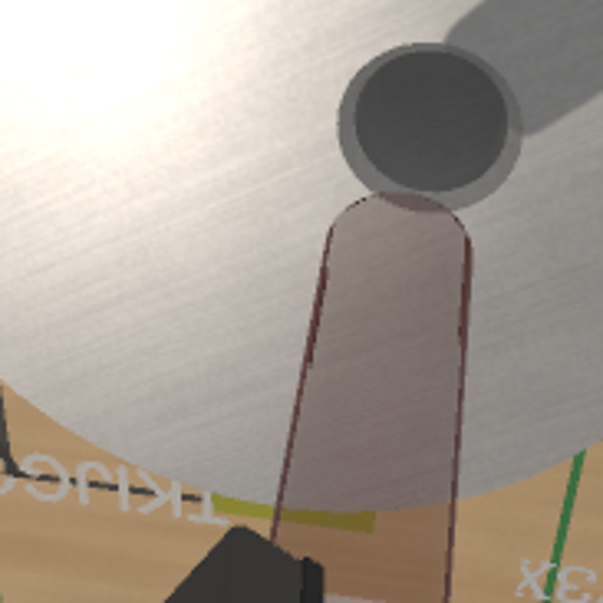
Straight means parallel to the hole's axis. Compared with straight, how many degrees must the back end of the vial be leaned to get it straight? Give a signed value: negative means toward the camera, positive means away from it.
-2°

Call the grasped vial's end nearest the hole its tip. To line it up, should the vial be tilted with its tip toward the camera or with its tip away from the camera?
Tilt it 2° with its tip away from the camera.

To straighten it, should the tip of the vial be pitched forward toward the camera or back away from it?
The tip should be pitched back away from the camera.

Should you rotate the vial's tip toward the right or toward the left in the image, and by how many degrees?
Toward the right, 3°

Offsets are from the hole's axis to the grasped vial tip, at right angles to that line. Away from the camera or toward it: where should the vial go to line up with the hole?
Toward it

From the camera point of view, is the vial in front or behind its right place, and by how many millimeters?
Behind, 2 mm
